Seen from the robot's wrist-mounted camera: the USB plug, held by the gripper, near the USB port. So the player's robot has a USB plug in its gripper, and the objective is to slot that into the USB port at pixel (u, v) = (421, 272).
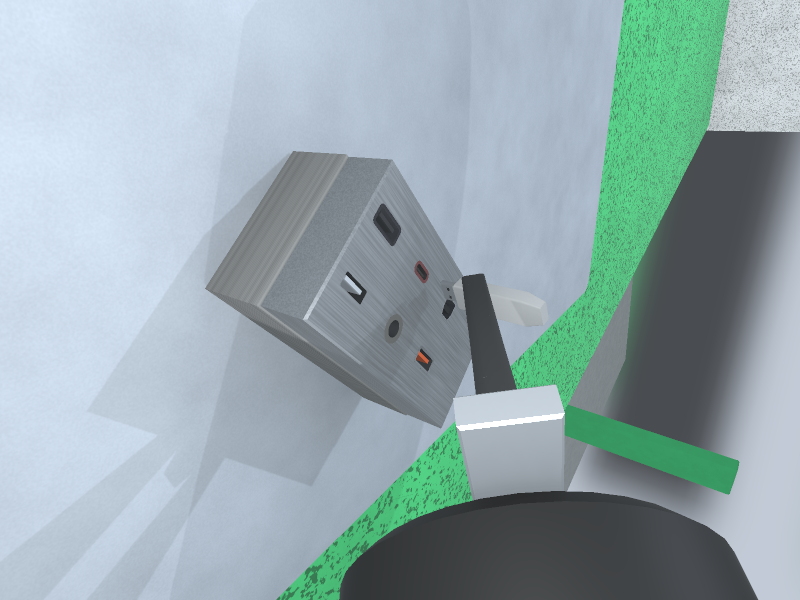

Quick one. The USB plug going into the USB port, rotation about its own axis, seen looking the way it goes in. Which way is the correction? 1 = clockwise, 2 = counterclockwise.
2

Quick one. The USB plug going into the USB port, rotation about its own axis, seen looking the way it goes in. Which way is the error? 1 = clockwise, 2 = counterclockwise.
1

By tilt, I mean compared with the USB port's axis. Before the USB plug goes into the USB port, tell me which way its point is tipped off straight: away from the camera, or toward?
Away

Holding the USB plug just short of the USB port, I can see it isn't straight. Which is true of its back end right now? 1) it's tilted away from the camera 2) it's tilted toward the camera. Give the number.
2

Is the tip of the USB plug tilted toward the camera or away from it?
away

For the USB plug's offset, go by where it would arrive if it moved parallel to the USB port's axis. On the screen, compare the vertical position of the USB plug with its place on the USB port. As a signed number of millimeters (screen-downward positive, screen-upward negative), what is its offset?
+4 mm

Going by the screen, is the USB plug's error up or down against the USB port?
The error is down on the screen.

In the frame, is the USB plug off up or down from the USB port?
down

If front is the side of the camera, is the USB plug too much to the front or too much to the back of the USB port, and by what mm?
Too much to the back, 10 mm.
